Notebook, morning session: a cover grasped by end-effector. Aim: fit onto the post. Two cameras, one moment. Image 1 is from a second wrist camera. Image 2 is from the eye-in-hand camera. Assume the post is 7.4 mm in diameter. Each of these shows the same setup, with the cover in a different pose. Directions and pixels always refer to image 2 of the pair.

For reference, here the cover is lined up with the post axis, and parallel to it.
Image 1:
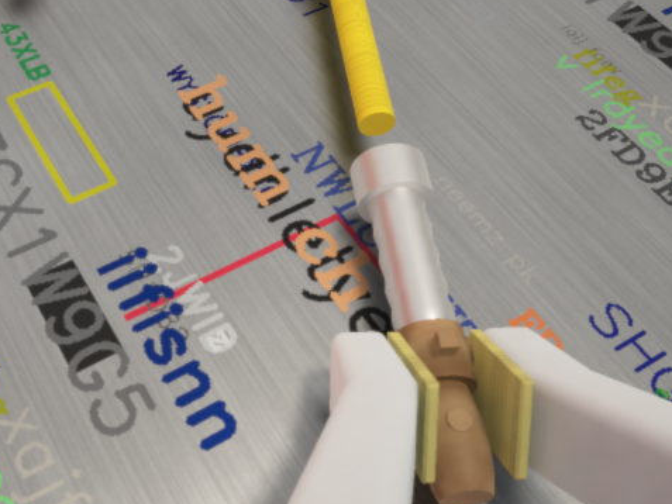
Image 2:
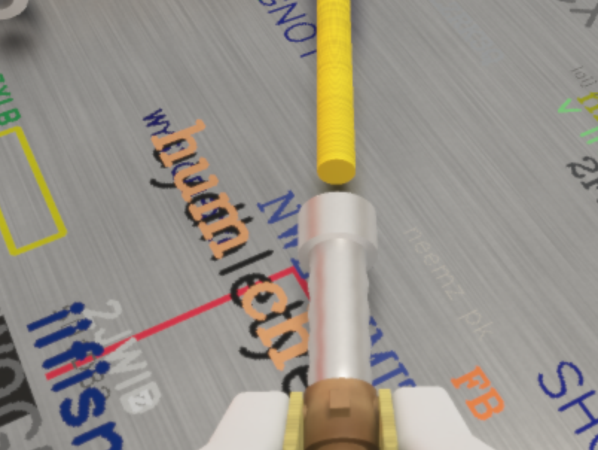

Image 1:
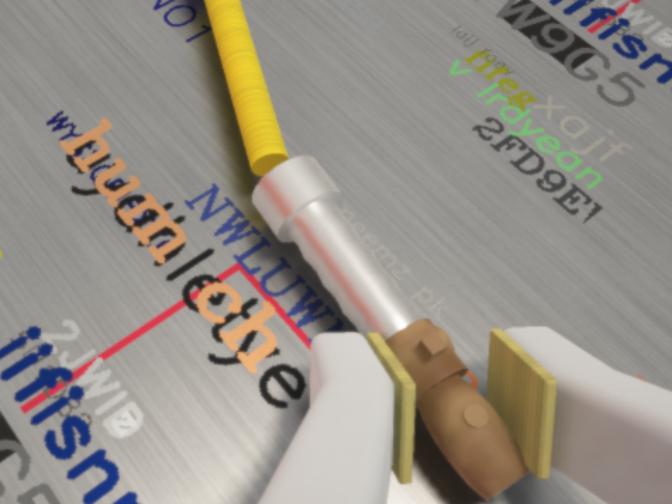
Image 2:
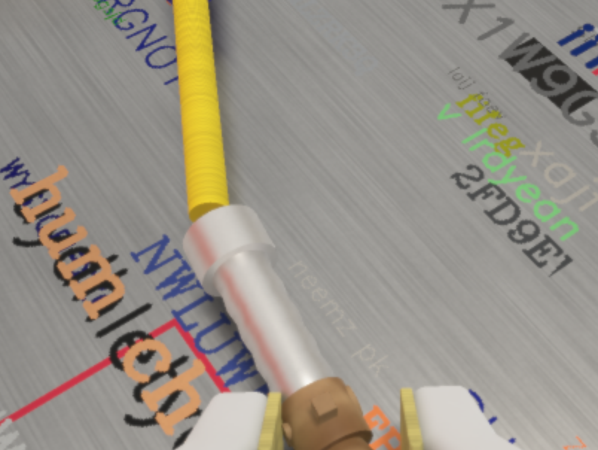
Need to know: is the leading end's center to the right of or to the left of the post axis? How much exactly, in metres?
0.0016 m right

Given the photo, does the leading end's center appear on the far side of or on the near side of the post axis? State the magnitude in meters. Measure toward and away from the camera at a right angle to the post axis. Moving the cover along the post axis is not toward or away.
0.0002 m to the near side

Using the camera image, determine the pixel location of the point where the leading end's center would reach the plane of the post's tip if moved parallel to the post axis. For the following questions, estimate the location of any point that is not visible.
(218, 213)

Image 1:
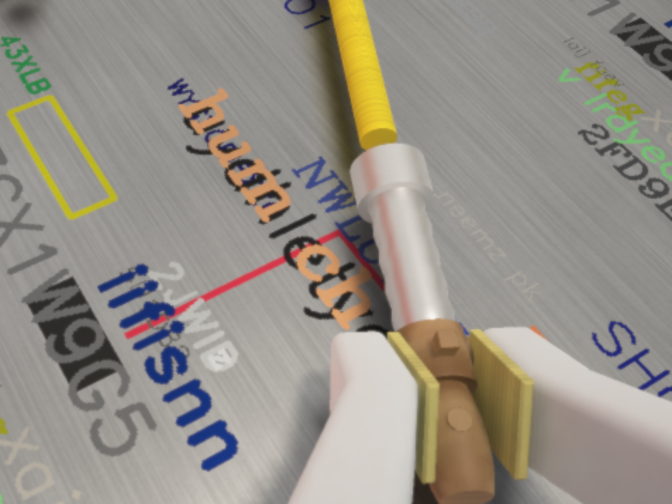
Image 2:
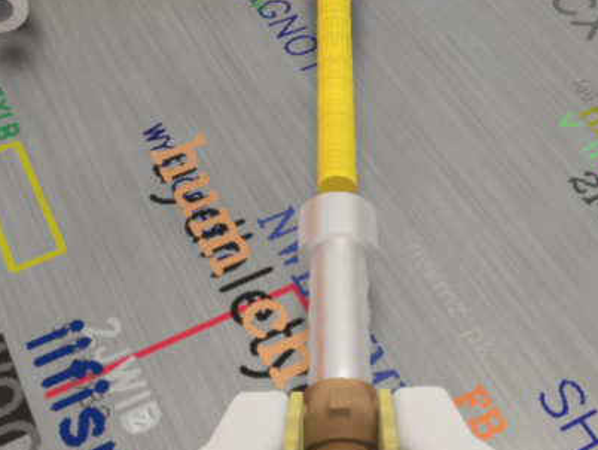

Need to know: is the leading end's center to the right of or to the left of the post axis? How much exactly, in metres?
0.0001 m left

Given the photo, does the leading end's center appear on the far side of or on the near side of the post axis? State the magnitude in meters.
0.0013 m to the near side

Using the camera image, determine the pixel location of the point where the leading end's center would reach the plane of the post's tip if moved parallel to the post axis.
(336, 184)

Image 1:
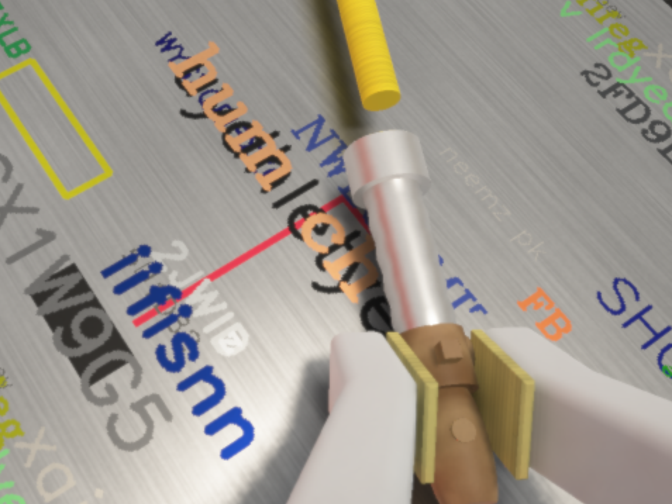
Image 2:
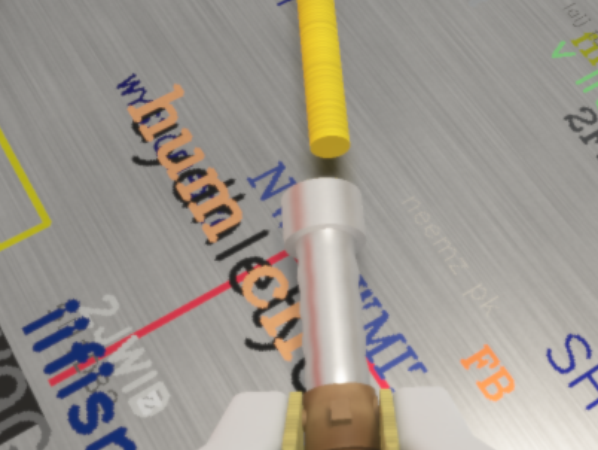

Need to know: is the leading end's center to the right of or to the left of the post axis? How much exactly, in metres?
0.0025 m left

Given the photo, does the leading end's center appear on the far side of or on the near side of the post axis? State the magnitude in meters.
0.0003 m to the far side

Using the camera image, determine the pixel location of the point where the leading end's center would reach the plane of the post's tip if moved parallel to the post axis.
(316, 148)

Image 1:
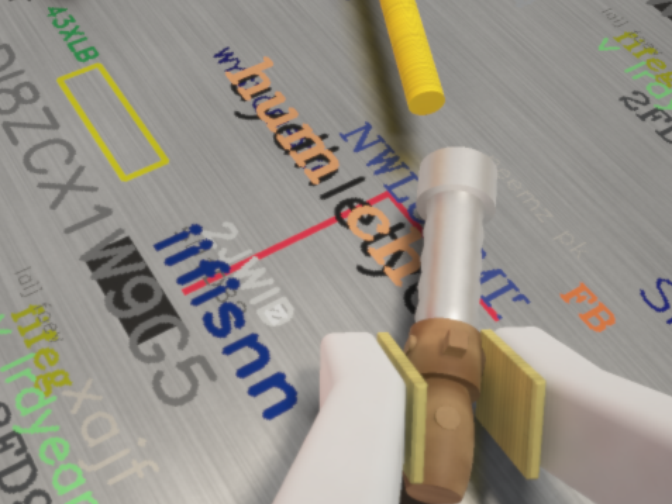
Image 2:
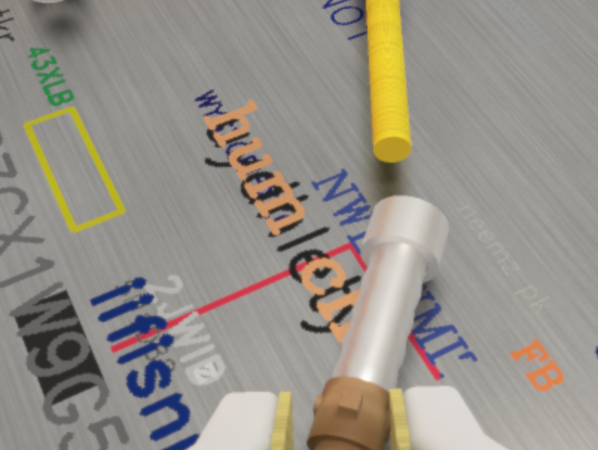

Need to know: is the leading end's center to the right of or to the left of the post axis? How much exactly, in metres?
0.0025 m right

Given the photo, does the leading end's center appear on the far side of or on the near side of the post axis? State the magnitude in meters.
0.0008 m to the far side

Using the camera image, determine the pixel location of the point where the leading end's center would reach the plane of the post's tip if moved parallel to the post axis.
(405, 151)

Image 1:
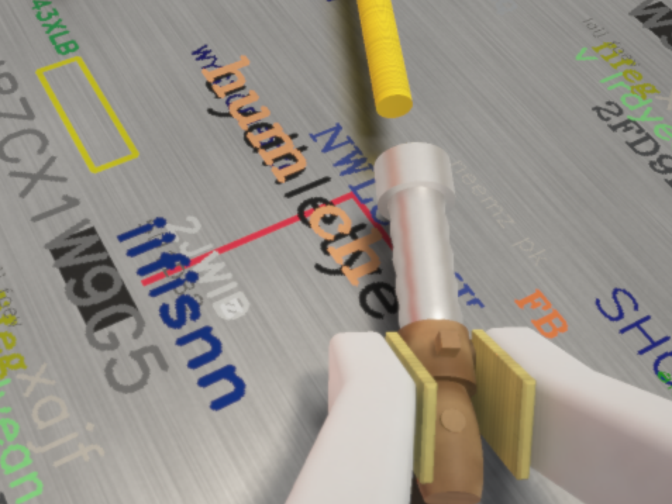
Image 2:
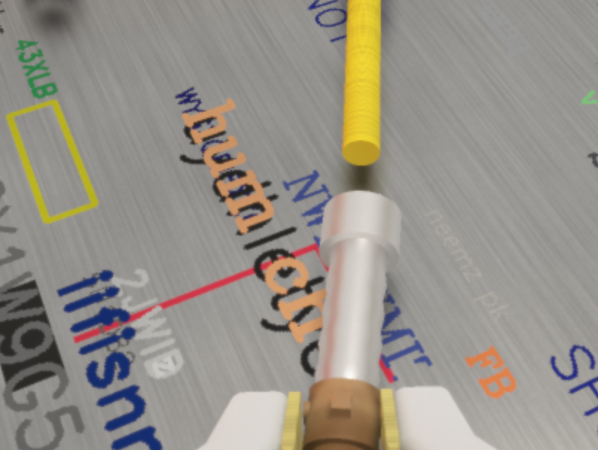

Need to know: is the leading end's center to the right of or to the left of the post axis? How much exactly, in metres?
0.0005 m right

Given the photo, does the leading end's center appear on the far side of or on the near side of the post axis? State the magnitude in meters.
0.0017 m to the near side

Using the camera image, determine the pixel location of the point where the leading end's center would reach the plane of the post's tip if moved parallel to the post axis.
(363, 147)
